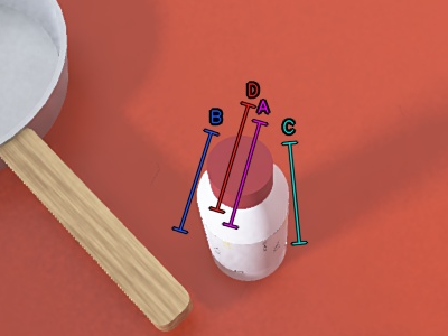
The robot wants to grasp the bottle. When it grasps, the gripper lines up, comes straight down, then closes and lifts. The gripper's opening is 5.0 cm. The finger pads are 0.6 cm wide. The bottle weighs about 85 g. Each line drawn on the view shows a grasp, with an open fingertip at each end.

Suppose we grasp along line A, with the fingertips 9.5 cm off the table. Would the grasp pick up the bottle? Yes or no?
Yes
